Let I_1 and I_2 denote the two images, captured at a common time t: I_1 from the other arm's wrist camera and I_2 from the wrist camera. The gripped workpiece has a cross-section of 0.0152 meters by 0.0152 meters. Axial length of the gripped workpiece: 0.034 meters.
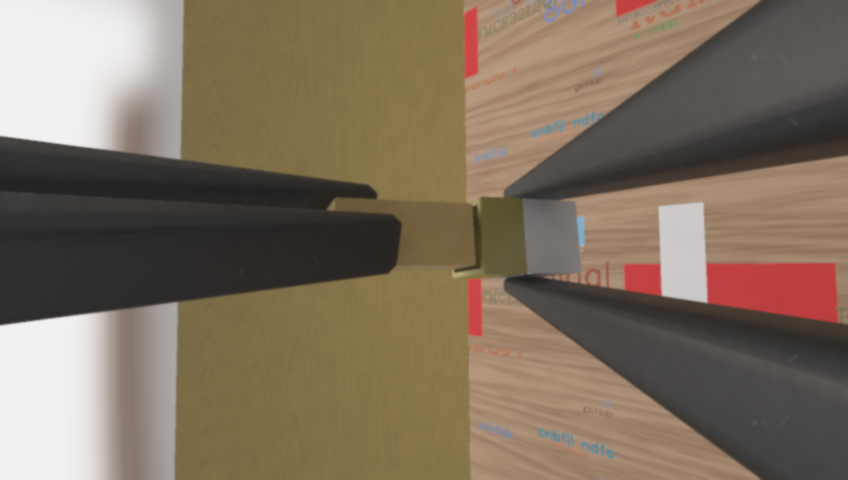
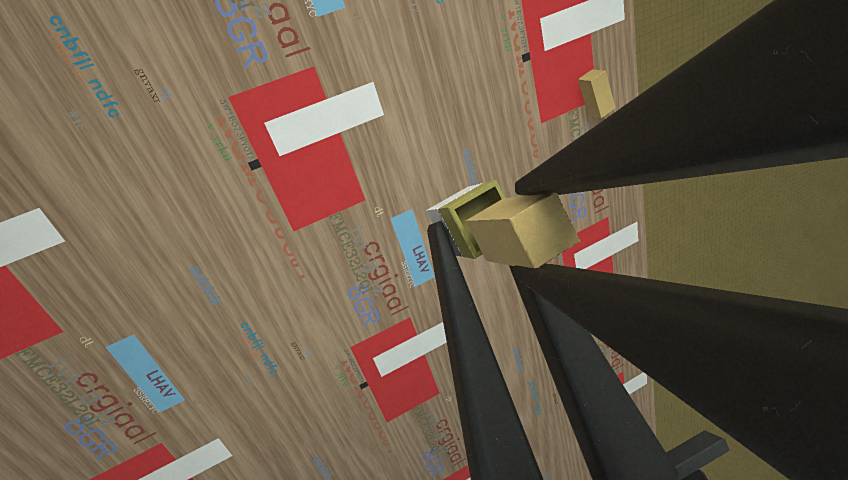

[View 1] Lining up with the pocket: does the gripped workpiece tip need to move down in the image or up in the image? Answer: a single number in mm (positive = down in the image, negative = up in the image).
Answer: 0.5
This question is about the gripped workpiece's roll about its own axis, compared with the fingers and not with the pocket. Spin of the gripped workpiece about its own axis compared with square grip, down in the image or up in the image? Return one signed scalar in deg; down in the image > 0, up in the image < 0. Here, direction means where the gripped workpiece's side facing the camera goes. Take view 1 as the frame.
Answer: -30
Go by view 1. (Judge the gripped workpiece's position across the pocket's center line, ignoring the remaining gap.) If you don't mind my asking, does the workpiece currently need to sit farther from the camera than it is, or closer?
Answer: farther
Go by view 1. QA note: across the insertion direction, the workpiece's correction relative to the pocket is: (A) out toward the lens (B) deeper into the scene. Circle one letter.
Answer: B
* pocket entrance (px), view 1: (465, 240)
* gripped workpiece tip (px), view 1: (461, 238)
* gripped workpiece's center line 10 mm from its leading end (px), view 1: (425, 237)
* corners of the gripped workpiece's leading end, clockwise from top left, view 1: (448, 215), (473, 203), (476, 265), (451, 270)
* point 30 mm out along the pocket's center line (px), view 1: (355, 239)
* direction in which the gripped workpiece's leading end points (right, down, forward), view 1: [0.94, 0.01, 0.35]
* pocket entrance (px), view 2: (486, 219)
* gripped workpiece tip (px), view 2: (494, 229)
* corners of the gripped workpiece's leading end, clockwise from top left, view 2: (465, 220), (502, 198), (523, 238), (486, 261)
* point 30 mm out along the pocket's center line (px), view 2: (527, 217)
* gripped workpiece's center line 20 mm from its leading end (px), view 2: (521, 230)
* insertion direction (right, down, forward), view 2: [-0.25, -0.03, 0.97]
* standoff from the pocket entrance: 2.9 mm
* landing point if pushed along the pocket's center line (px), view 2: (491, 229)
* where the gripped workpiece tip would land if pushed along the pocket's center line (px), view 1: (471, 238)
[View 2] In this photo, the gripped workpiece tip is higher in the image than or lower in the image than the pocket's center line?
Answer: lower
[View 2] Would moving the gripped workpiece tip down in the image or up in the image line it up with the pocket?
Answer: up
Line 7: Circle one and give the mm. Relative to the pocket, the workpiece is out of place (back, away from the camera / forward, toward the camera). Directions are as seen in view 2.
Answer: Back, away from the camera, 1.8 mm
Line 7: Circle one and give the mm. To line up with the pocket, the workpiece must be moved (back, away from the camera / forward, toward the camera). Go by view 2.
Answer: Forward, toward the camera, 1.8 mm
